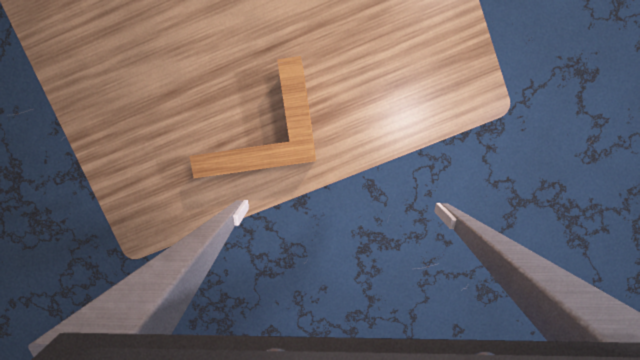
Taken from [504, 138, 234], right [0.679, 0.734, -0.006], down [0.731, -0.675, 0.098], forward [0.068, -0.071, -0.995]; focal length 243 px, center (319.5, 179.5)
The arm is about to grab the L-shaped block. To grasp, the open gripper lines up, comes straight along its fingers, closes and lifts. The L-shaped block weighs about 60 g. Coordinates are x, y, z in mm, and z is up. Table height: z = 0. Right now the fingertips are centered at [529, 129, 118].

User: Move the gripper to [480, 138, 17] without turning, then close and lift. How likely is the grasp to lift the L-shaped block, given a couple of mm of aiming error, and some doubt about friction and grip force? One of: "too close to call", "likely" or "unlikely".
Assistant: likely

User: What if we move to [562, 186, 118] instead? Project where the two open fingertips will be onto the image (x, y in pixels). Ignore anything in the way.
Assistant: [383, 175] and [573, 178]

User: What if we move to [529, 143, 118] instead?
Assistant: [269, 184] and [457, 187]

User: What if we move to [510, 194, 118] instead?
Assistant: [321, 80] and [517, 82]

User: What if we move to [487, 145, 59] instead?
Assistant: [248, 130] and [375, 132]

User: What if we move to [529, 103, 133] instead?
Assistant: [197, 252] and [406, 255]

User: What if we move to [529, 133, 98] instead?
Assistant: [264, 192] and [424, 194]

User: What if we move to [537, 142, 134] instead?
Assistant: [274, 206] and [489, 209]
